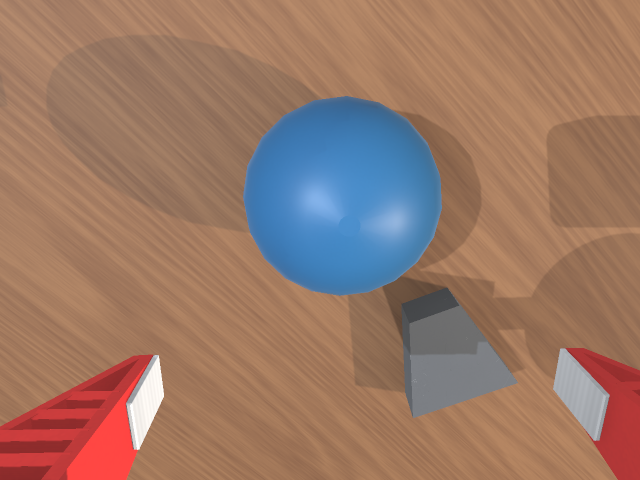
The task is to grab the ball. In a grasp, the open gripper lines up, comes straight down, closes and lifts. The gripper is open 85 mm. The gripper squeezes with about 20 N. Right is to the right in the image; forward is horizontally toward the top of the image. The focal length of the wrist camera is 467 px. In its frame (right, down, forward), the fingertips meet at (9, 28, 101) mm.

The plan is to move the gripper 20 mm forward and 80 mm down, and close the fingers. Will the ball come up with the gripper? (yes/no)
yes

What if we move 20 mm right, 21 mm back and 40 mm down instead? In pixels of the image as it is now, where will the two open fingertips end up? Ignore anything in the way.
(272, 355) and (543, 351)

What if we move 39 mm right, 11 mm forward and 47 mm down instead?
(334, 250) and (611, 247)

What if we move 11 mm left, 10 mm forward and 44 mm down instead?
(164, 257) and (450, 254)

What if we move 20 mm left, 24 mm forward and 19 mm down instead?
(89, 242) and (448, 237)

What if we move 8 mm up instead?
(149, 400) and (576, 392)

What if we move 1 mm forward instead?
(162, 370) and (555, 363)
